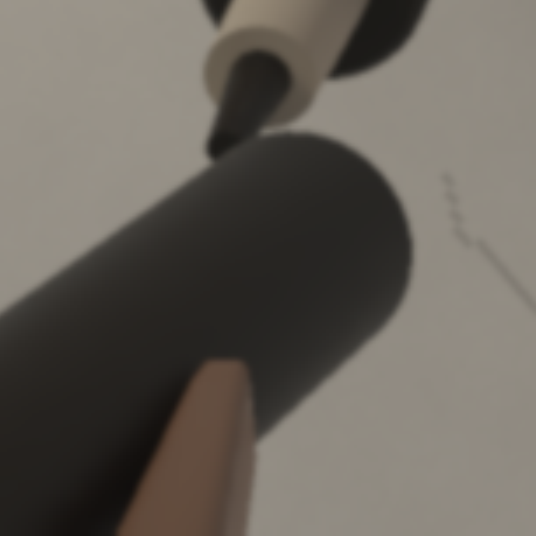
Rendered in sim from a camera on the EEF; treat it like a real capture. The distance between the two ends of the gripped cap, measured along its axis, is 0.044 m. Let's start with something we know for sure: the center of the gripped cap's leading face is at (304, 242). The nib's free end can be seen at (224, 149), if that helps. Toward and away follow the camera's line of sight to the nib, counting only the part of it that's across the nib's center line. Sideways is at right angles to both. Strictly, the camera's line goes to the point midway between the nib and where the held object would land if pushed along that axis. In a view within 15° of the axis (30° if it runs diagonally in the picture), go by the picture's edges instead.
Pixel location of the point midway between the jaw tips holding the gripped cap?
(33, 401)
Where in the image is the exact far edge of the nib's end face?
(217, 165)
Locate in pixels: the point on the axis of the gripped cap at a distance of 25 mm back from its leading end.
(30, 461)
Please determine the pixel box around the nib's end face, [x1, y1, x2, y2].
[204, 131, 244, 167]
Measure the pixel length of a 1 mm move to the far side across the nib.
19.1
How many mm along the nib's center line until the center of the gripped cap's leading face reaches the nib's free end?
9 mm
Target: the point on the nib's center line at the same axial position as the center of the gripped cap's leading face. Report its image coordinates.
(173, 249)
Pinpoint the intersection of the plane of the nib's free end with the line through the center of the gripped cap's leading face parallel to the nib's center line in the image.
(347, 142)
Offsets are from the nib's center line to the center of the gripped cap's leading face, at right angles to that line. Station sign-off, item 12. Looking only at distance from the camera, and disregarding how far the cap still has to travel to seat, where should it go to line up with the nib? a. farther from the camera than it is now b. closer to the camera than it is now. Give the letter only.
a
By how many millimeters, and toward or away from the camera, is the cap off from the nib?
3 mm toward the camera.
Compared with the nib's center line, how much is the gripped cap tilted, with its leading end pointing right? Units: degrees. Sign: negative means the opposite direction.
14
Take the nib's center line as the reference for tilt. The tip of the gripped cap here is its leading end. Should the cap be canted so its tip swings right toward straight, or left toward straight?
Left
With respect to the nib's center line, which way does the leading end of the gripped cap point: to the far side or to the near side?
Far side
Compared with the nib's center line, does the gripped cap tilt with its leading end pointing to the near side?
No
